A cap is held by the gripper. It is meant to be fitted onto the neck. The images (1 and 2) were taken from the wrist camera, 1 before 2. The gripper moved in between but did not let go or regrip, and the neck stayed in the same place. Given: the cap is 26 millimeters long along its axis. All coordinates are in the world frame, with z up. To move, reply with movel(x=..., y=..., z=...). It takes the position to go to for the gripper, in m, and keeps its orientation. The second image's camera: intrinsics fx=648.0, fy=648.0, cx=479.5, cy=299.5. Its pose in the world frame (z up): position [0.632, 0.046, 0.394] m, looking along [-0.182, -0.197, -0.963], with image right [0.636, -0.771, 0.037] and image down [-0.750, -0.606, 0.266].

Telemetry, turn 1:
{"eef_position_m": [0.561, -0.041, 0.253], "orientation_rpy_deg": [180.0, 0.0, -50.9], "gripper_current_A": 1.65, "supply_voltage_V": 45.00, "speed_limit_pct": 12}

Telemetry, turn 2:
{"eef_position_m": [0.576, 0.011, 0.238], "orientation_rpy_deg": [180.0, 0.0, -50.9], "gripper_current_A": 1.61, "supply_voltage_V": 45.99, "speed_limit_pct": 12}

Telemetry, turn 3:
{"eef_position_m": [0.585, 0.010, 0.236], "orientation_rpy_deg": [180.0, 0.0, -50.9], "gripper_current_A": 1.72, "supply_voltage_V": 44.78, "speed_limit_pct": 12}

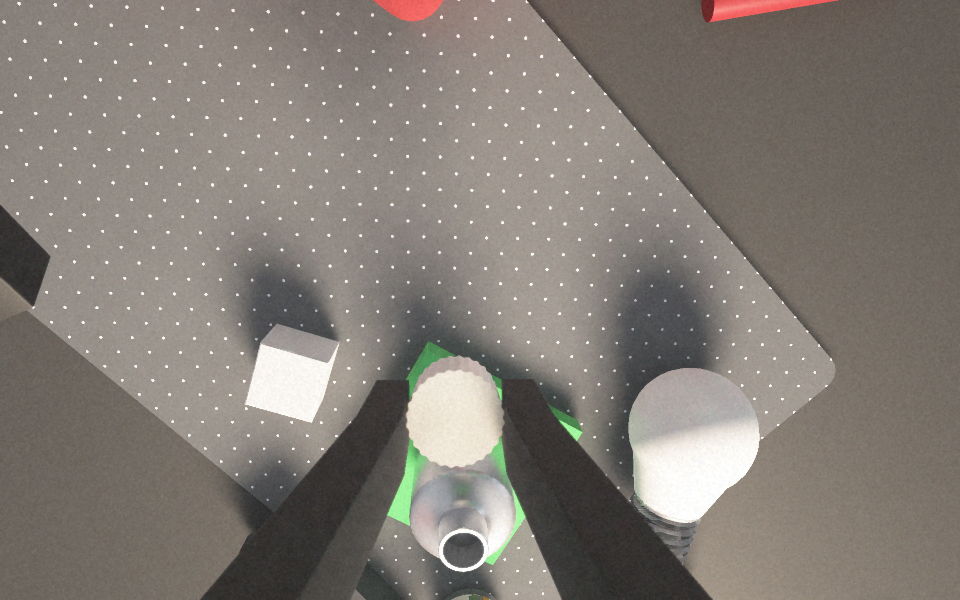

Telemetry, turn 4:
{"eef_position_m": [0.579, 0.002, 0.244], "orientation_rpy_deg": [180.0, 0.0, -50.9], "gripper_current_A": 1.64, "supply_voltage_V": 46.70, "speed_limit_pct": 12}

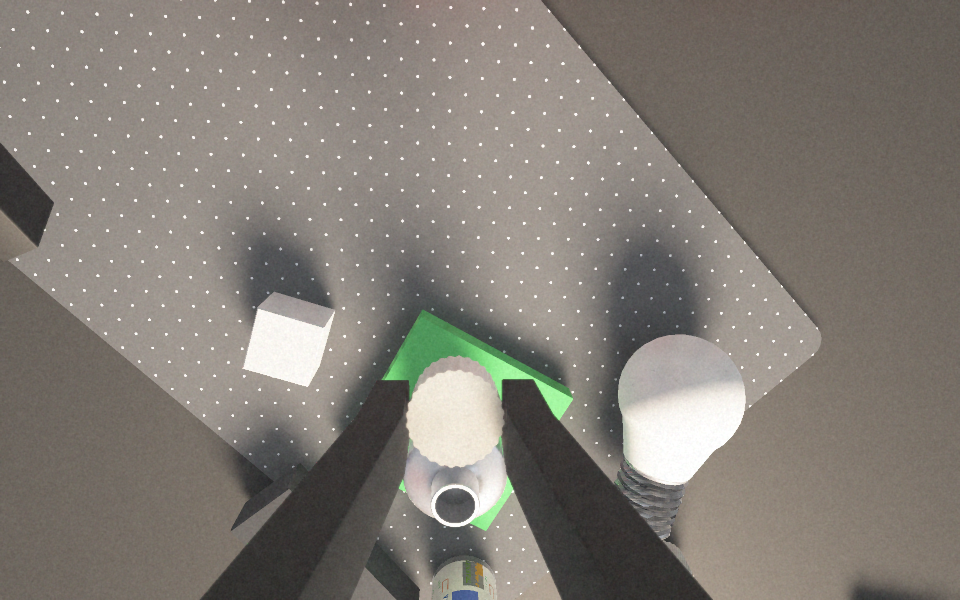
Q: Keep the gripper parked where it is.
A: movel(x=0.579, y=0.002, z=0.244)

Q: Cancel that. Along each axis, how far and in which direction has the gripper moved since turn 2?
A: [0.003, -0.009, 0.006]

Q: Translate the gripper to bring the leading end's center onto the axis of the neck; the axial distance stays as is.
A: movel(x=0.546, y=-0.025, z=0.244)
